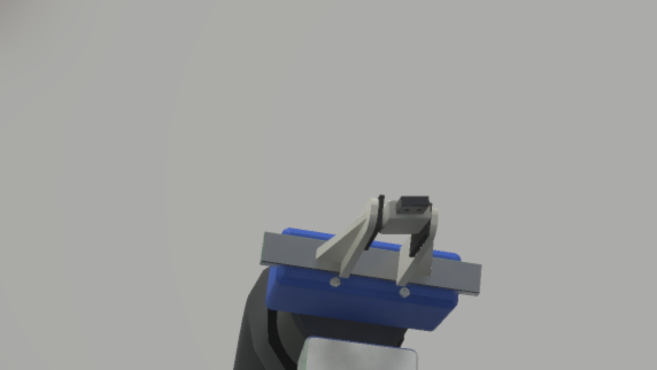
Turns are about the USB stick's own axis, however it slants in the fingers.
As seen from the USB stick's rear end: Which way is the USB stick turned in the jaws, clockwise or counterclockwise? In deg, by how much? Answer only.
Clockwise, 10 deg
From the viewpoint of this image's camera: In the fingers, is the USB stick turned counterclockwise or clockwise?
Counterclockwise
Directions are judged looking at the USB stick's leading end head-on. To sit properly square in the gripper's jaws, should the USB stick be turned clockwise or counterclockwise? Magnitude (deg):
Clockwise, 10 deg
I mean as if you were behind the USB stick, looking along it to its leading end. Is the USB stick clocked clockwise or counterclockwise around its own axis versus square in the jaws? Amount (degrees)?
Clockwise, 10 deg
